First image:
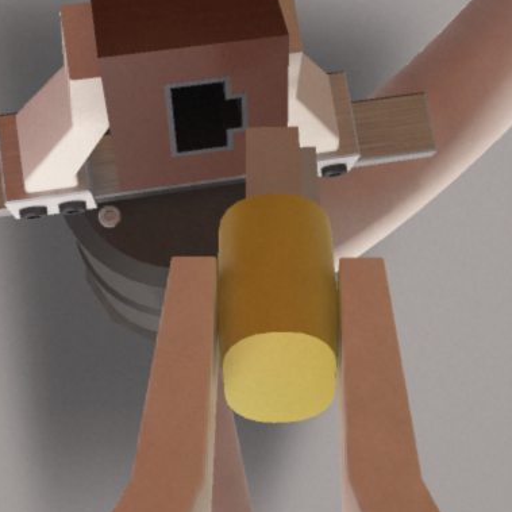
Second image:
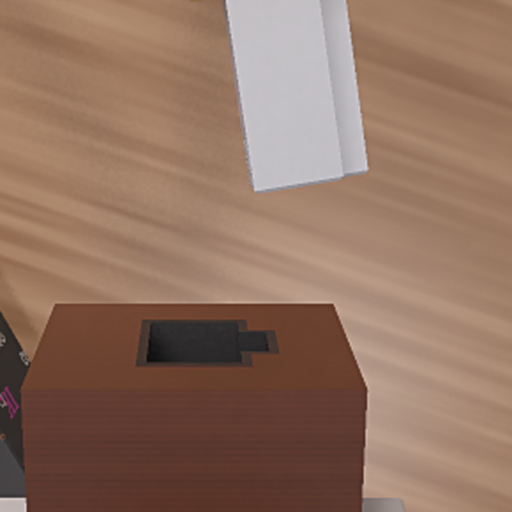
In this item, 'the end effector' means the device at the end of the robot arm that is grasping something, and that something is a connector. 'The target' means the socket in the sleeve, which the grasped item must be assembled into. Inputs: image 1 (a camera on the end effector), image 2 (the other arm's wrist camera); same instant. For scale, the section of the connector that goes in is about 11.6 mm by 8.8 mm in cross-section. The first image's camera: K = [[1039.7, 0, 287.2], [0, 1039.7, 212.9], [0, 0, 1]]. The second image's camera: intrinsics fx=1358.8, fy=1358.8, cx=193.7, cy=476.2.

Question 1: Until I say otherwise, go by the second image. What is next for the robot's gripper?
Tilt the connector's back end 10° to the right and 6° nearer to the camera, pivoting on its tip. Shift the connector 8 mm to the left and 3 mm nearer to the camera. Then slide it straight in.
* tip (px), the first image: (272, 161)
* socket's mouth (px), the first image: (200, 117)
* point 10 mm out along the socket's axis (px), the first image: (210, 170)
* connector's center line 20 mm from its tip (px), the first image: (276, 273)
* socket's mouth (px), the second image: (194, 342)
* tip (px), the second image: (294, 183)
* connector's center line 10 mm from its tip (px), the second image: (275, 51)
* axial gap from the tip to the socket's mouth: 12 mm
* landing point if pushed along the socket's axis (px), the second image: (290, 334)
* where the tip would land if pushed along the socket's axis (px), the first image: (256, 98)
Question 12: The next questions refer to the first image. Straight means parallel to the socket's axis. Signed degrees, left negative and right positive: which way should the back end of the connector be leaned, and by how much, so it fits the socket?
+8°
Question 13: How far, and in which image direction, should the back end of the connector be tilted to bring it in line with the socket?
8° to the right
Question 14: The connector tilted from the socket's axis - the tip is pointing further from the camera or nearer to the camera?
further
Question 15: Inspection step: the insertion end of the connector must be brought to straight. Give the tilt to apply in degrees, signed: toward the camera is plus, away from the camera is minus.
8°
